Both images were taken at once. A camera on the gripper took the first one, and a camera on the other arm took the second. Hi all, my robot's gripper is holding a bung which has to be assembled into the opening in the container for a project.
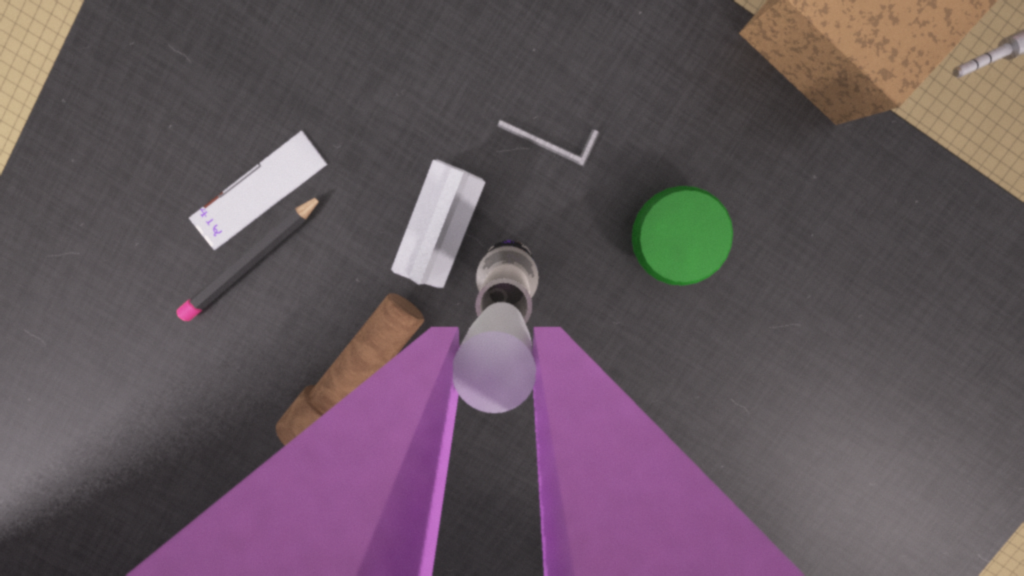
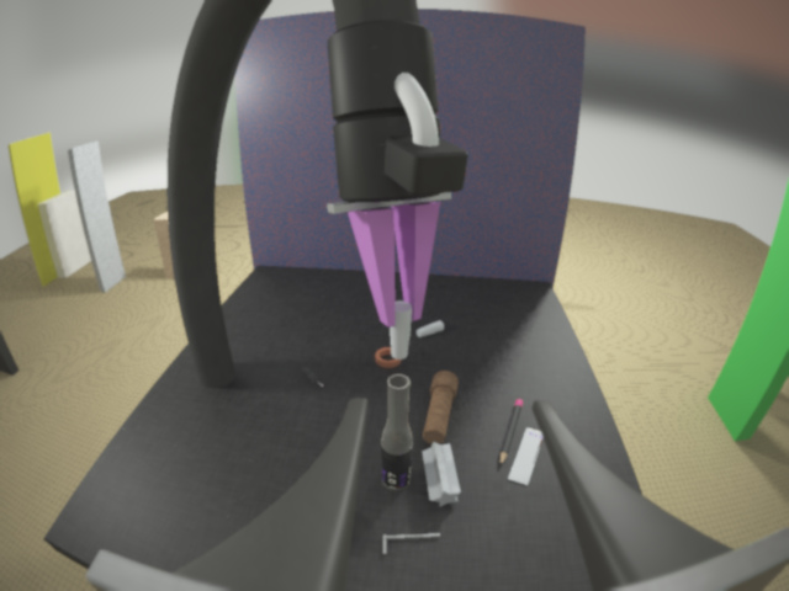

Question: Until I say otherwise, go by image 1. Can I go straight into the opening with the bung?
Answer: Yes. It's lined up and straight, so push it straight in.
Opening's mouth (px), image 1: (503, 306)
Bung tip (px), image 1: (501, 324)
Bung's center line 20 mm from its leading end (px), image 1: (498, 341)
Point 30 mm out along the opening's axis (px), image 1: (501, 325)
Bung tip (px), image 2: (399, 354)
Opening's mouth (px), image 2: (398, 381)
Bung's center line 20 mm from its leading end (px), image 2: (400, 333)
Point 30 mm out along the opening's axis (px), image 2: (399, 352)
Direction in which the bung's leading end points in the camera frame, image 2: [-0.02, 0.88, 0.48]
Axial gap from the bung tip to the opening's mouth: 28.3 mm
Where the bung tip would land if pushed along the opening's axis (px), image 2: (398, 381)
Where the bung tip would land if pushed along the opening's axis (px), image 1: (503, 305)
